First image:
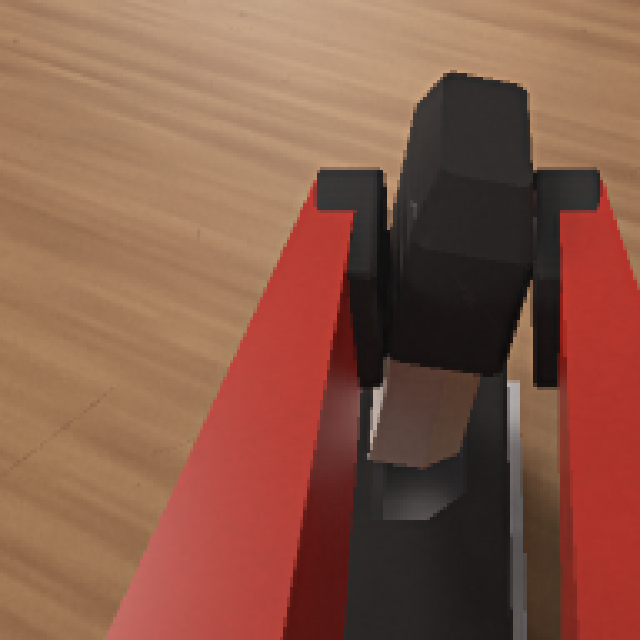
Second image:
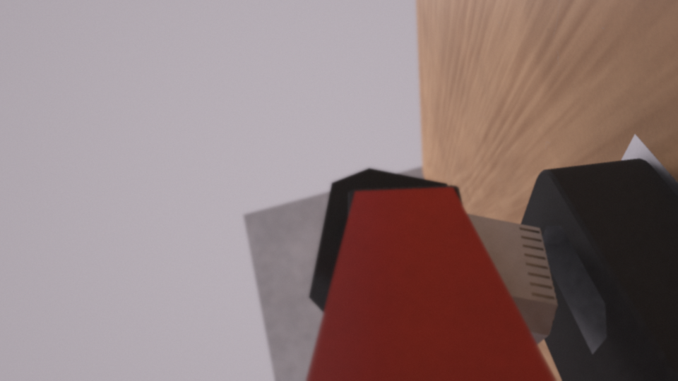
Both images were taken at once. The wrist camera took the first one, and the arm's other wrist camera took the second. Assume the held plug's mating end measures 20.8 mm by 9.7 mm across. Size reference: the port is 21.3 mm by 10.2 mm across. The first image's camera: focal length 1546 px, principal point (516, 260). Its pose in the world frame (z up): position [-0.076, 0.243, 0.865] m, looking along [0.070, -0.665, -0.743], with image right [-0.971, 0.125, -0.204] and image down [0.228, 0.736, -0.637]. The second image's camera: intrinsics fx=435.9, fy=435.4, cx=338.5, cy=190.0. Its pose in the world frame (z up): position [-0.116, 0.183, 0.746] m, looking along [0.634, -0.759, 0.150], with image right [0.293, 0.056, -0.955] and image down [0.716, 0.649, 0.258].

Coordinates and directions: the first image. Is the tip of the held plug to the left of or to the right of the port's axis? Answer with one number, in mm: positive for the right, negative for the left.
-0.1
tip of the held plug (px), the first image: (416, 402)
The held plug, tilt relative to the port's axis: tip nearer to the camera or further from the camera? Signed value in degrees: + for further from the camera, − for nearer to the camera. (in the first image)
-11
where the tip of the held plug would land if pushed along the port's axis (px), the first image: (418, 432)
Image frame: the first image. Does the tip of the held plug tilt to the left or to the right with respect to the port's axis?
left
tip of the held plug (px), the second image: (535, 279)
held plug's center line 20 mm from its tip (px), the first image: (452, 260)
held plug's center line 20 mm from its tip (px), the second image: (418, 256)
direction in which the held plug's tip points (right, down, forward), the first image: [-0.22, 0.79, 0.58]
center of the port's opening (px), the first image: (419, 438)
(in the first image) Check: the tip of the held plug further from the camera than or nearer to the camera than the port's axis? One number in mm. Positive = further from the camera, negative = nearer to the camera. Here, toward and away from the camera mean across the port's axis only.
0.9
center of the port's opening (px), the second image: (571, 279)
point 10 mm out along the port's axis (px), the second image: (511, 286)
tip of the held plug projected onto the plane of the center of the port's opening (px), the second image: (569, 275)
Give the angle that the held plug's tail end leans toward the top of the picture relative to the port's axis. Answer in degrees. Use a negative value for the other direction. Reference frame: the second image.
17
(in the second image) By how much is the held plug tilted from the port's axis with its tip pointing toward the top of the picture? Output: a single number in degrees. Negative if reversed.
-17
